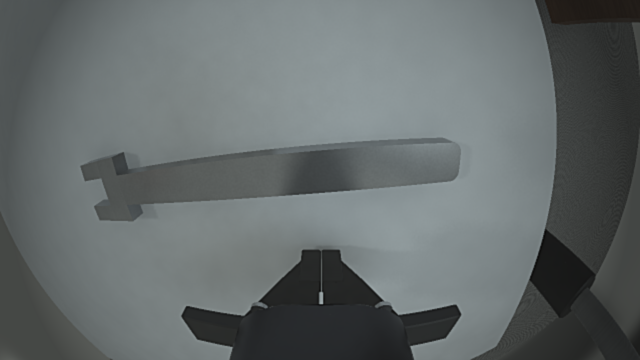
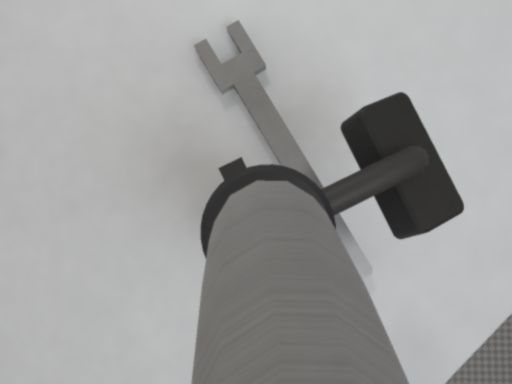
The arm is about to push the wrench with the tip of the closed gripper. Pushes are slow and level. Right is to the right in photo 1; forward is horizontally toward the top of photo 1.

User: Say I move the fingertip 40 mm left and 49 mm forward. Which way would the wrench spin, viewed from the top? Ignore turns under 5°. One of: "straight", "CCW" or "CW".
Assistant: CCW

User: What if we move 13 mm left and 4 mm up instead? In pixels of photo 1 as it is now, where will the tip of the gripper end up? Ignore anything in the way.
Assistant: (294, 260)
